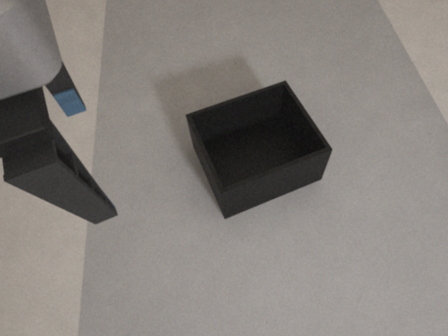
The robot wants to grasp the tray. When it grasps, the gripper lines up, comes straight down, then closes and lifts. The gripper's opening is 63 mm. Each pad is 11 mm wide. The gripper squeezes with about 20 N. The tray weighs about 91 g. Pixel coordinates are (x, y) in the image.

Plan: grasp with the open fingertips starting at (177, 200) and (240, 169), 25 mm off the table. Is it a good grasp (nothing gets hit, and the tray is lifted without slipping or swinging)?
Yes.
